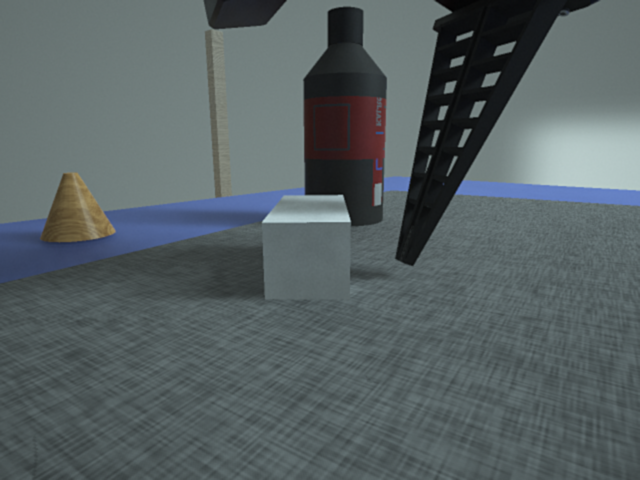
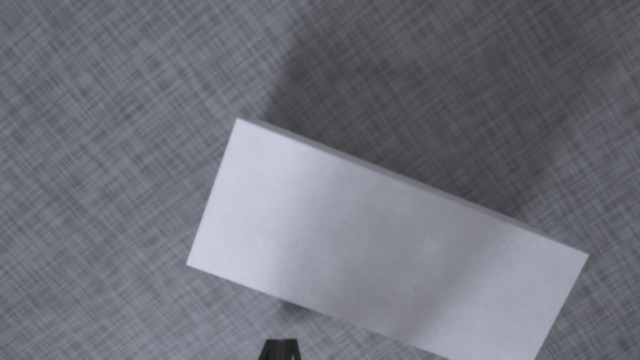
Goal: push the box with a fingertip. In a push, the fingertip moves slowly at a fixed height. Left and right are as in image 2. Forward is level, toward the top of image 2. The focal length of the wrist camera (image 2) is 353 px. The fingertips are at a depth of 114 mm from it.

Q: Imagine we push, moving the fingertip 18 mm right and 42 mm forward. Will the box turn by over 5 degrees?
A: Yes

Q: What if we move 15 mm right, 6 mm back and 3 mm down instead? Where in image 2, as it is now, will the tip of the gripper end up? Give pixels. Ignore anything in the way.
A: (327, 355)

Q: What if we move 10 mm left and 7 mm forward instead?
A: (249, 323)
